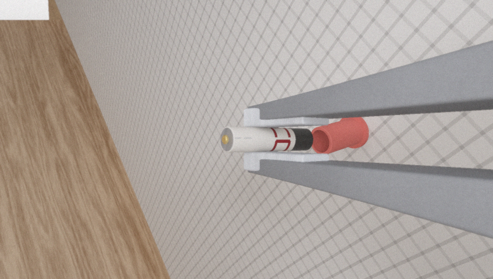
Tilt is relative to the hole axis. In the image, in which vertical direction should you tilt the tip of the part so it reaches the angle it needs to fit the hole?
Up
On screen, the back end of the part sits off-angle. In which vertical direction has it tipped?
Up
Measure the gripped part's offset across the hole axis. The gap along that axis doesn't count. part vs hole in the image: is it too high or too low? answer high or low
high
